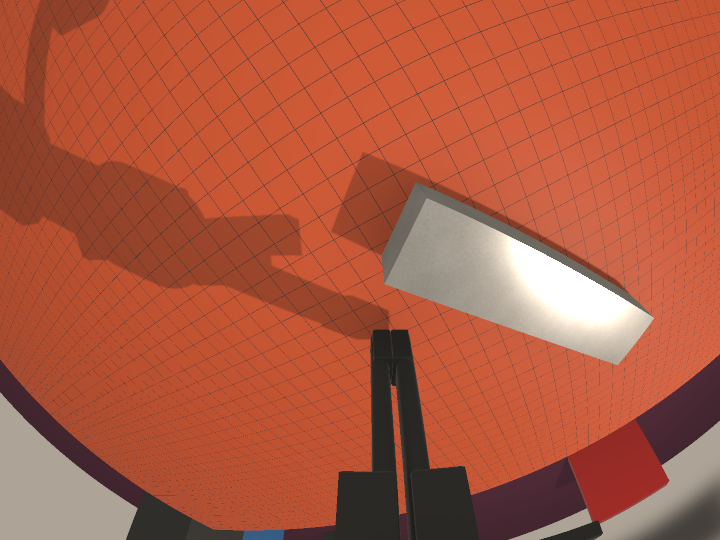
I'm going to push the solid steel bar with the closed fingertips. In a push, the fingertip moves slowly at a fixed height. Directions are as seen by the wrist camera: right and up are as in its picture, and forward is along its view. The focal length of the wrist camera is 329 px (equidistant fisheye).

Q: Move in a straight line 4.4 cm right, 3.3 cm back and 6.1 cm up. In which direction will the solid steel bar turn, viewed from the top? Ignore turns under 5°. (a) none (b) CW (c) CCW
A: b

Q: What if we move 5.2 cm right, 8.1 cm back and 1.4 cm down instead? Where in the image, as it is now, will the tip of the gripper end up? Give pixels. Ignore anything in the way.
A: [565, 427]

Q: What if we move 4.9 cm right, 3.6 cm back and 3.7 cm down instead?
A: [499, 433]
